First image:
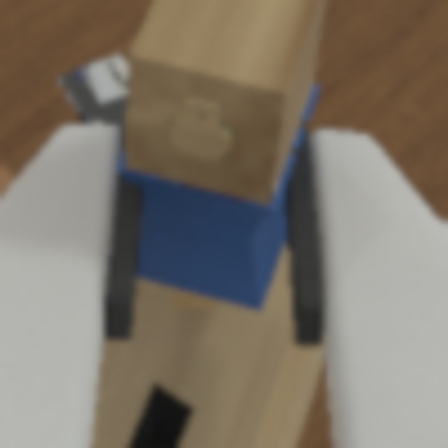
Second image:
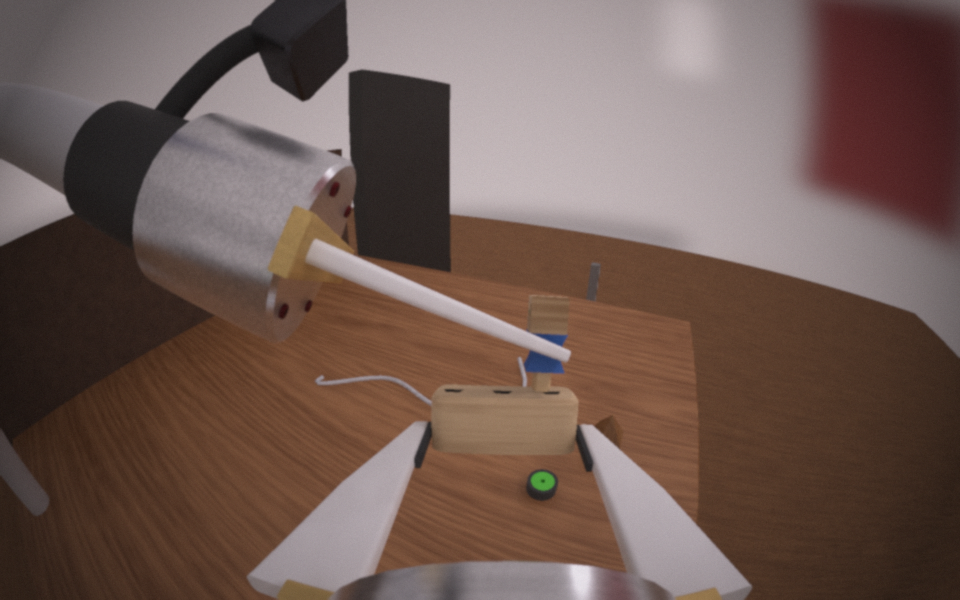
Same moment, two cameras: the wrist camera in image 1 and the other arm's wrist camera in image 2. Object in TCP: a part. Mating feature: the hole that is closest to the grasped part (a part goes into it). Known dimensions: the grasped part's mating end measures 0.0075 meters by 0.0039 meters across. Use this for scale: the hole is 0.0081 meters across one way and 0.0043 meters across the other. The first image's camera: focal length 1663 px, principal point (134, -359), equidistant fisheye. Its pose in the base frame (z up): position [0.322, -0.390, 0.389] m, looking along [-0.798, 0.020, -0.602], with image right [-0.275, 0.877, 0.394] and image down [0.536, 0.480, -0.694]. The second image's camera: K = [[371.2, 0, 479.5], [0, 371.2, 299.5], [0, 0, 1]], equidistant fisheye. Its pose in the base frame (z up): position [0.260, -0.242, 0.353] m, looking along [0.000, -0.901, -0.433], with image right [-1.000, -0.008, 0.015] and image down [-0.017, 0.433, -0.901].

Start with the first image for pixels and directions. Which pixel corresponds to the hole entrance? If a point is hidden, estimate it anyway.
(226, 261)

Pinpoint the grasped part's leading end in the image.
(204, 286)

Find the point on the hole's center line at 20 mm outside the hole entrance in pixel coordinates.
(235, 131)

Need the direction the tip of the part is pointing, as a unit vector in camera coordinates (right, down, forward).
[-0.03, 0.85, 0.53]

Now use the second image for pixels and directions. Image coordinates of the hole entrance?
(551, 392)

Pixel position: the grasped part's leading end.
(541, 390)

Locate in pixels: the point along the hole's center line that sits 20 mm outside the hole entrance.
(553, 341)

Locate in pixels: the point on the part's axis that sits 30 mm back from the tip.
(547, 313)

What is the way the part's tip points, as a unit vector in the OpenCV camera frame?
[-0.06, 1.00, 0.05]

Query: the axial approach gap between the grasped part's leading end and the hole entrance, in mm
0.6 mm

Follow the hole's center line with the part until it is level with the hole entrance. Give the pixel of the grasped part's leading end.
(541, 392)

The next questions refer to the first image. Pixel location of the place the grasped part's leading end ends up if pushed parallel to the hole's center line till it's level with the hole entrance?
(204, 290)
